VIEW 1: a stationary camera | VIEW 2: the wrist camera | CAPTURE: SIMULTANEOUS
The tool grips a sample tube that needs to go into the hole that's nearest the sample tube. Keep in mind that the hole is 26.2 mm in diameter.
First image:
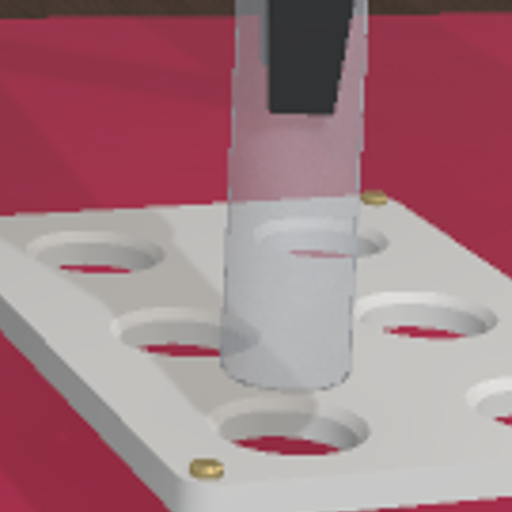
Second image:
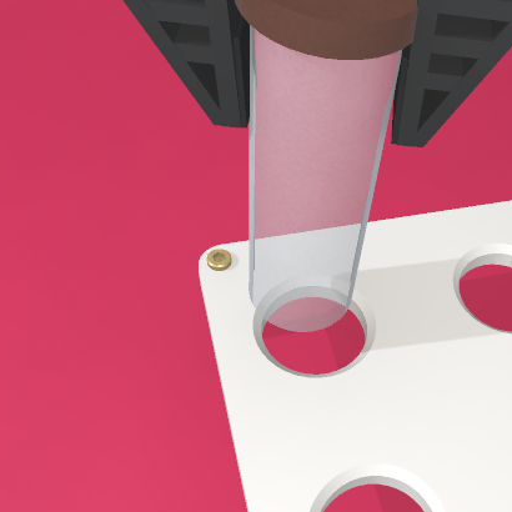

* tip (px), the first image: (284, 373)
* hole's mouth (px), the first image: (288, 425)
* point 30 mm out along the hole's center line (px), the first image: (297, 265)
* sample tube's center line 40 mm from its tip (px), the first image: (295, 156)
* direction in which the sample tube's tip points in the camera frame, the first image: [-0.05, 1.00, 0.02]
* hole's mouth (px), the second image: (315, 323)
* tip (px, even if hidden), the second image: (301, 291)
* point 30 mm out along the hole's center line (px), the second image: (321, 246)
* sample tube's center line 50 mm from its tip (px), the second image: (318, 127)
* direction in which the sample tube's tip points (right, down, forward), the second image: [-0.18, 0.58, 0.79]
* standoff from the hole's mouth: 11.0 mm
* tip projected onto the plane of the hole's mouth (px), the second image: (299, 317)
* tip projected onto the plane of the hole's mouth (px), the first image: (281, 432)
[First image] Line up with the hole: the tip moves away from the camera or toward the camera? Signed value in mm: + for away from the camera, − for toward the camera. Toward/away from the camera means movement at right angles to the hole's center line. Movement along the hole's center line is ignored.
4.1
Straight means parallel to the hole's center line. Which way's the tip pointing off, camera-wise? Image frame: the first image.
Toward the camera.
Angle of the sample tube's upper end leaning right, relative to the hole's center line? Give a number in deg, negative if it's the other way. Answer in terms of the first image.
0
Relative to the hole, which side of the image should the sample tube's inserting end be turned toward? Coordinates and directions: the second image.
Right
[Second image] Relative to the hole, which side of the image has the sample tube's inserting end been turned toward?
Left
